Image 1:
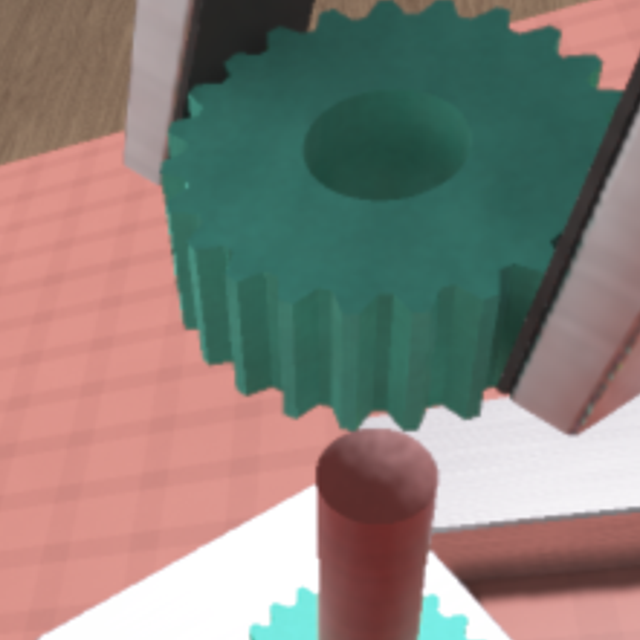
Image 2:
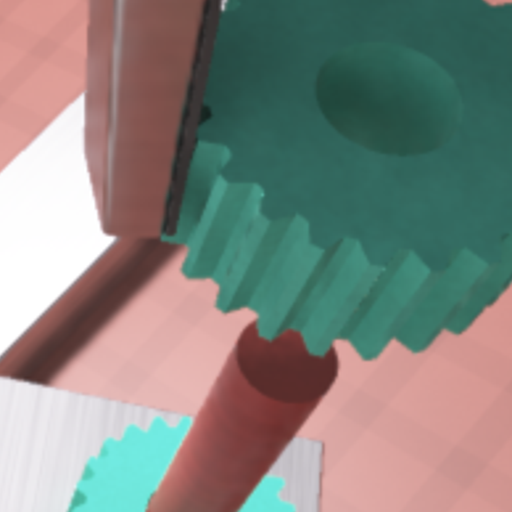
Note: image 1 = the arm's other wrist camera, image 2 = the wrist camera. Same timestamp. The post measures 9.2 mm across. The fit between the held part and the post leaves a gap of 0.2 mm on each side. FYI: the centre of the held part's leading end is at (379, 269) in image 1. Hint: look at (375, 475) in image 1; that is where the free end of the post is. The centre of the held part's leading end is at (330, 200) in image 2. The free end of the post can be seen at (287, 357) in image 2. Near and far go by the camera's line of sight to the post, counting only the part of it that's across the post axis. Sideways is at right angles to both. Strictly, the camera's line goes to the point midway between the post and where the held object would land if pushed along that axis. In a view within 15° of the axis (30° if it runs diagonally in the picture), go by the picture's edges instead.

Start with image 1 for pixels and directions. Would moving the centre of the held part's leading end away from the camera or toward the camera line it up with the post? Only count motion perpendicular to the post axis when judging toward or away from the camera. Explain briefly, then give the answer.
Image 1: leading end at (379, 269), post at (375, 475)
Image 2: leading end at (330, 200), post at (287, 357)
Let g be the gap along the axis, d the offset away from image 1's camera, and s the offset to the right in image 1
s ≈ -0.5 mm
In image 1 it looks 14.1 mm out along the axis: 0.54 g + 0.84 d = 14.1
In image 2 it looks -3.5 mm across the axis (right is positive): -0.96 d + 0.27 s = -3.5
Solving: g = 20.7 mm, d = 3.5 mm
Answer: toward
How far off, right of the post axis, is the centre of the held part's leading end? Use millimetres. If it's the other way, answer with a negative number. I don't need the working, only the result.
-0.5
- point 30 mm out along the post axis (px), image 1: (390, 210)
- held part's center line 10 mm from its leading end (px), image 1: (384, 162)
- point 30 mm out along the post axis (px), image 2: (420, 148)
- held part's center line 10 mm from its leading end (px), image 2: (379, 113)
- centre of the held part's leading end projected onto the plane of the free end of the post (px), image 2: (255, 334)
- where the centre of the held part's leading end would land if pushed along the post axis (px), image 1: (371, 439)
